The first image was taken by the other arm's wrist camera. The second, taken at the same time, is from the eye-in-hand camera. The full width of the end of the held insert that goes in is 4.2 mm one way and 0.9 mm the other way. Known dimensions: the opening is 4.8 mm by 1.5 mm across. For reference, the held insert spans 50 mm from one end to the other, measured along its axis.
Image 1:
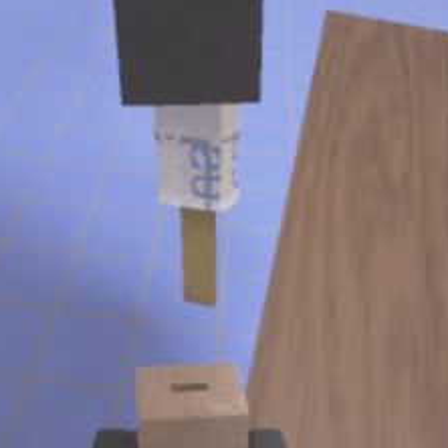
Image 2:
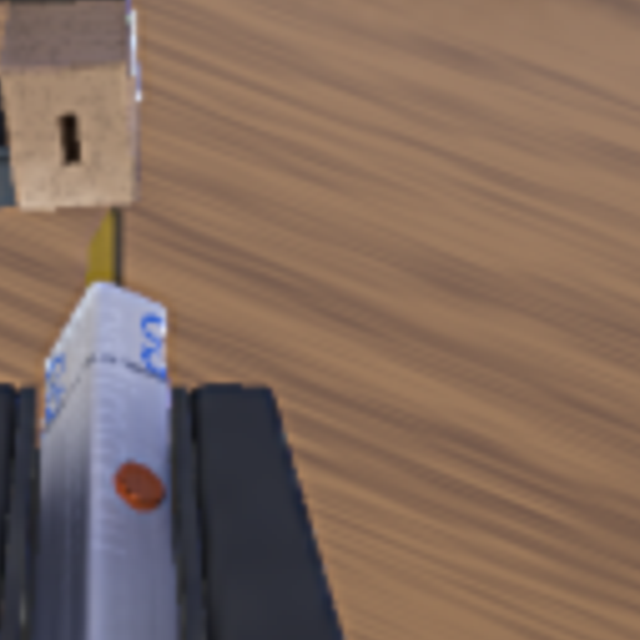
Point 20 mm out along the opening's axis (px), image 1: x=191, y=244
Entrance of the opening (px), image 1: x=189, y=387
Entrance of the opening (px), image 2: x=69, y=139
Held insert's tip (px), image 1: x=200, y=302
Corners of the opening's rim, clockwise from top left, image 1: x=170, y=384, x=207, y=382, x=209, y=390, x=171, y=392
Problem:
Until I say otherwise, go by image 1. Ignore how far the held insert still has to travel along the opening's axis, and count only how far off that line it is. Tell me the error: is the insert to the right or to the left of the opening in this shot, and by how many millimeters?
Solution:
To the right, 1.2 millimeters
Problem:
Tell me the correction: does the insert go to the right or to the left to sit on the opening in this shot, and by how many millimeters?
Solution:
To the left, 1.2 millimeters
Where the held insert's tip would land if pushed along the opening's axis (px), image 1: x=198, y=372
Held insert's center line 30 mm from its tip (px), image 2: x=103, y=521
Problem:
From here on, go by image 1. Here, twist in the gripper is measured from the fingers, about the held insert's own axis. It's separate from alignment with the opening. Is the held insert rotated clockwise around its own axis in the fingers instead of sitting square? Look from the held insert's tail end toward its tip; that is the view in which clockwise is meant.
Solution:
Yes
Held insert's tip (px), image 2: x=105, y=227
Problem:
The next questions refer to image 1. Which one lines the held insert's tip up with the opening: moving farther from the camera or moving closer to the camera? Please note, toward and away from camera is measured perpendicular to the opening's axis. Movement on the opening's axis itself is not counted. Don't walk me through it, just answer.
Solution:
Closer
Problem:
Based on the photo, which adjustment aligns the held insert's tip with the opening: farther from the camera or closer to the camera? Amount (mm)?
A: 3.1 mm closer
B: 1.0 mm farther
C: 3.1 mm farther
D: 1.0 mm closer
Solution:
A
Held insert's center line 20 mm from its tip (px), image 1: x=196, y=146
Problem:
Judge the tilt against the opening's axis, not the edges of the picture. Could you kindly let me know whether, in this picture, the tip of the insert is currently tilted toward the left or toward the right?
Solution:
The tip is tilted toward the right.
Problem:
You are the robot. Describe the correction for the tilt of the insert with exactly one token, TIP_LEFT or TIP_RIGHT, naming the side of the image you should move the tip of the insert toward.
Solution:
TIP_LEFT
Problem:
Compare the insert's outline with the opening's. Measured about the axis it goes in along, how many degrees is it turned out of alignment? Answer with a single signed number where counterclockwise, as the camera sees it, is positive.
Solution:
-31 degrees
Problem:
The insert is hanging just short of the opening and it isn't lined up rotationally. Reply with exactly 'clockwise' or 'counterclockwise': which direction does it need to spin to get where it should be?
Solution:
counterclockwise
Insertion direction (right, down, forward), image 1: [-0.01, 0.91, 0.41]
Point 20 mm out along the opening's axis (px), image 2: x=59, y=292
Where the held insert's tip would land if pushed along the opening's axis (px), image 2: x=107, y=152
